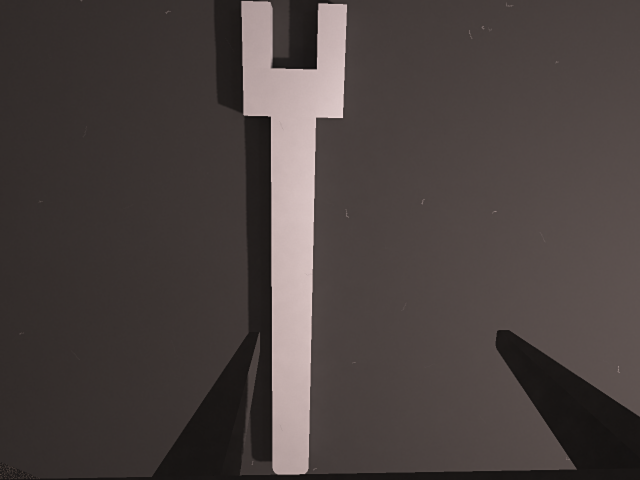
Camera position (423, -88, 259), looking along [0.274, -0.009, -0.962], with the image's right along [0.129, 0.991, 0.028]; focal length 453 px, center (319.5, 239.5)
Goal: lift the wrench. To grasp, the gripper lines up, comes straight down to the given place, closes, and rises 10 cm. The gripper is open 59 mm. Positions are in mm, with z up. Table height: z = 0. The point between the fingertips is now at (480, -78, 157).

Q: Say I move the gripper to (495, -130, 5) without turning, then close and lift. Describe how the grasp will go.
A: A finger hits the wrench on the way in.

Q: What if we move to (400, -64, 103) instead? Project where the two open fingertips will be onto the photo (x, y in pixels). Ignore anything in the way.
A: (280, 24) and (466, 26)

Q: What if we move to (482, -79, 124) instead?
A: (267, 298) and (450, 297)
